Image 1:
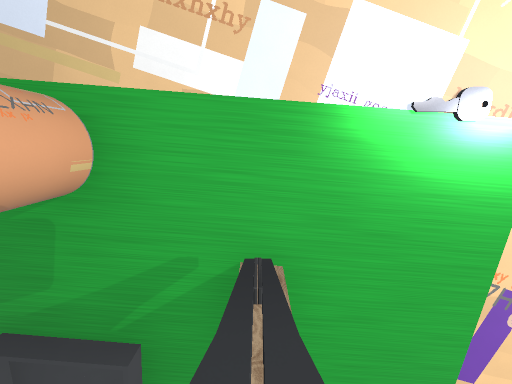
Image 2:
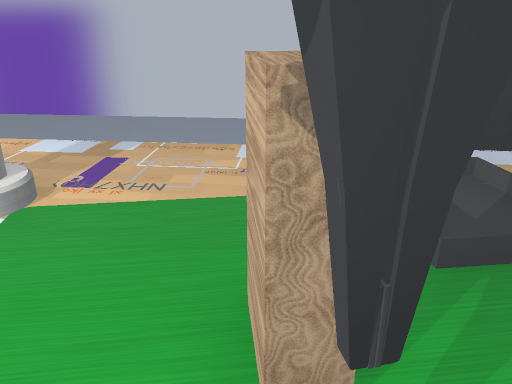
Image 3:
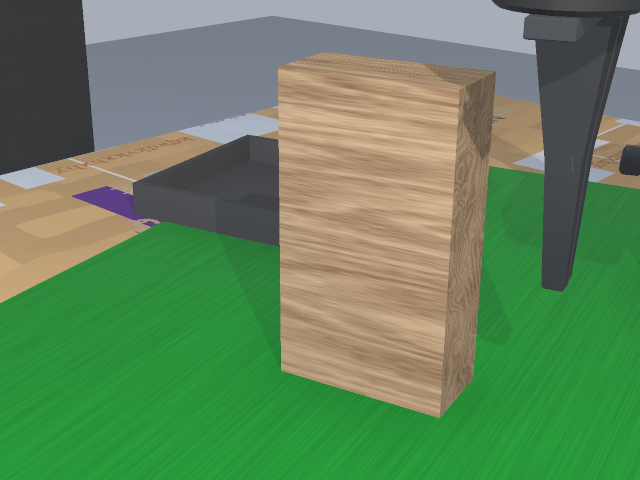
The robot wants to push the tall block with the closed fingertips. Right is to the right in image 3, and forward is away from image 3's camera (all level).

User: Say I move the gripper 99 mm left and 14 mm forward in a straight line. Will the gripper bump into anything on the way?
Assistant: Yes.
